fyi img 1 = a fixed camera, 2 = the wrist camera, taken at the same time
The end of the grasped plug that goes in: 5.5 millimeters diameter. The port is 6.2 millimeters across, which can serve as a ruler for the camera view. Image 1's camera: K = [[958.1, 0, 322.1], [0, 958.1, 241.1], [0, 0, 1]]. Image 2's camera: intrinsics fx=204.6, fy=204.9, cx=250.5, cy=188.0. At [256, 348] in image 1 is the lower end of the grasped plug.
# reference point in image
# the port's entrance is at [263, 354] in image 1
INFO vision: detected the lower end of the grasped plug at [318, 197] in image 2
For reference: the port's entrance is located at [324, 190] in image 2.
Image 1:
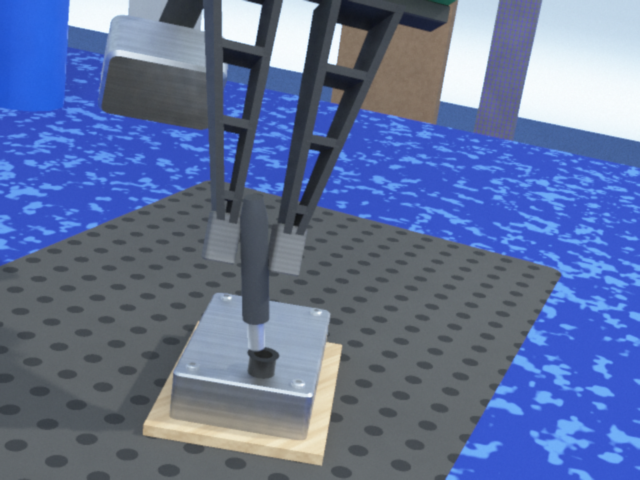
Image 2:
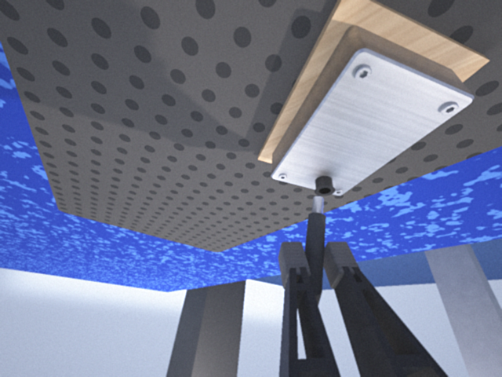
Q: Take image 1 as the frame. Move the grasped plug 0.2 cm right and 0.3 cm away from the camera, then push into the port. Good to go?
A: No. Tilt the grasped plug's tail end 7° right and 4° away from the camera, pivoting on its tip. Then make that move, and guide it straight in.
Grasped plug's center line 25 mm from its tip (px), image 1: [255, 278]
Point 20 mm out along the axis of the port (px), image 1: [270, 298]
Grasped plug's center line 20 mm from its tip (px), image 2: [315, 233]
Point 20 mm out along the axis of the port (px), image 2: [328, 226]
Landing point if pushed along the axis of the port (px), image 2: [318, 192]
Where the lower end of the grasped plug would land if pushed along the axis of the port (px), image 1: [255, 356]
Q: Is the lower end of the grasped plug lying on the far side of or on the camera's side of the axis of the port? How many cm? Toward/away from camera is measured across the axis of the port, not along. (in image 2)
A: 0.1 cm to the far side
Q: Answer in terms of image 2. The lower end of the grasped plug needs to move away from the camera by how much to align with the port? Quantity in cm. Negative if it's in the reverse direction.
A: -0.1
